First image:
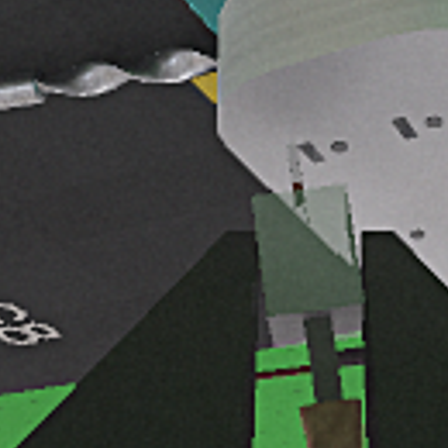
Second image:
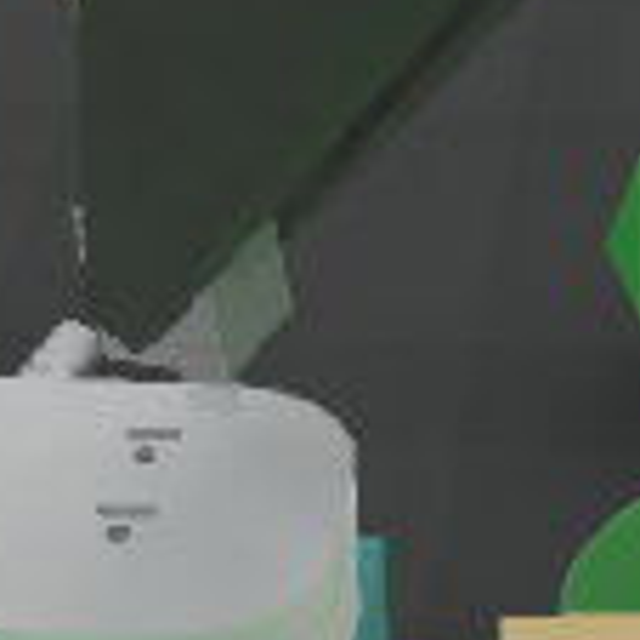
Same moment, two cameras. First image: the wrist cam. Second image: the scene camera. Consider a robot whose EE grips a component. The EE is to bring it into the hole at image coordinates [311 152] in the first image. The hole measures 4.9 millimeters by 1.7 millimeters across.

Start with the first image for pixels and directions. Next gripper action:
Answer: Swing the component's back end 6° to the left and 6° toward the viewer, pivoting on its tip. Turn it 23° anticlockwise, as seen from its back end. Move the component 2.2 mm to the right and 5.0 mm away from the viewer. Then push it straight in.
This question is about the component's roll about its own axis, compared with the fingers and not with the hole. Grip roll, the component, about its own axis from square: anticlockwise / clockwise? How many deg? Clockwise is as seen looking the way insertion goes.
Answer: Can't tell exactly from this view: probably between 12° clockwise and 18° anticlockwise. A closer look or another angle would help.
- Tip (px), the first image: [292, 151]
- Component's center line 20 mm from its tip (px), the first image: [316, 317]
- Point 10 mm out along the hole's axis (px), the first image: [313, 227]
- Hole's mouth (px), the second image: [152, 434]
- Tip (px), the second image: [215, 409]
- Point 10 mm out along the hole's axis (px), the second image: [147, 329]
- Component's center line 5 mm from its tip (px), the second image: [204, 359]
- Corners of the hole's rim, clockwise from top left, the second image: [125, 427], [183, 429], [180, 440], [122, 438]
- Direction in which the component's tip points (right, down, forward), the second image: [0.13, 0.89, 0.43]
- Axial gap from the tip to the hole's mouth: 2.6 mm
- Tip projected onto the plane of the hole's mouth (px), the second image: [216, 436]
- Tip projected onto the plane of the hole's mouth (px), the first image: [292, 131]
